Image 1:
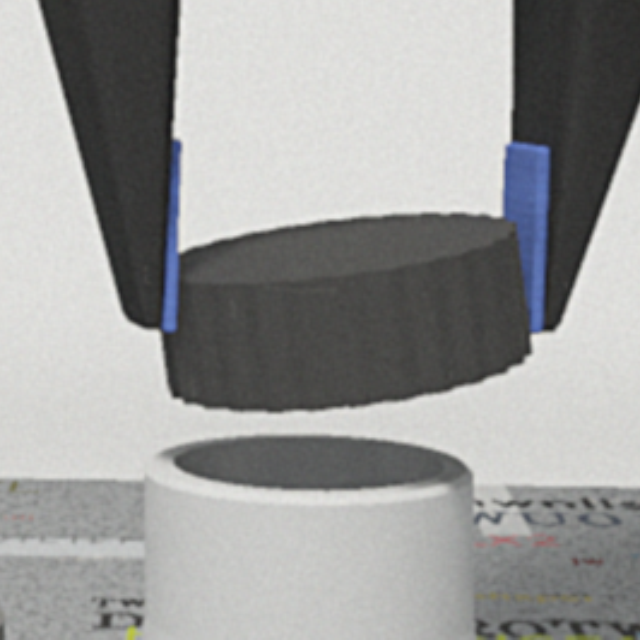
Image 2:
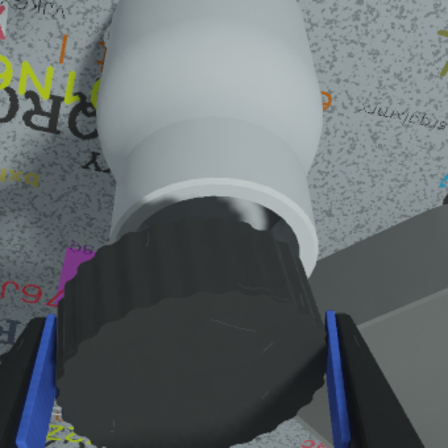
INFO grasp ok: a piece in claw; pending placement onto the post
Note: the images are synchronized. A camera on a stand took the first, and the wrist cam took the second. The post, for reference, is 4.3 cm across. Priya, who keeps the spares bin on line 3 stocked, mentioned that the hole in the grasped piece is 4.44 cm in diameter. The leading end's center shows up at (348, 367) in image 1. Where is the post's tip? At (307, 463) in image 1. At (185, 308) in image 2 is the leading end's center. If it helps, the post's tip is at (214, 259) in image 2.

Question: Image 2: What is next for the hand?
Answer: Tilt the piece's tail end 8° left, pivoting on its leading end. Move the piece 6 mm right. Then slide it straight on.
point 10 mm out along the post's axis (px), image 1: (306, 387)
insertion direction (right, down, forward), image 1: [0.01, 1.00, 0.04]
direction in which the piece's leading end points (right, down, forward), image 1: [0.14, 0.99, 0.07]
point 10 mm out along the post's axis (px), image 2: (215, 298)
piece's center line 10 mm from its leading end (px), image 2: (192, 352)
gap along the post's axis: 12 mm
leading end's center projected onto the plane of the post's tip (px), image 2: (186, 259)
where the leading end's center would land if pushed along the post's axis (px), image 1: (348, 461)
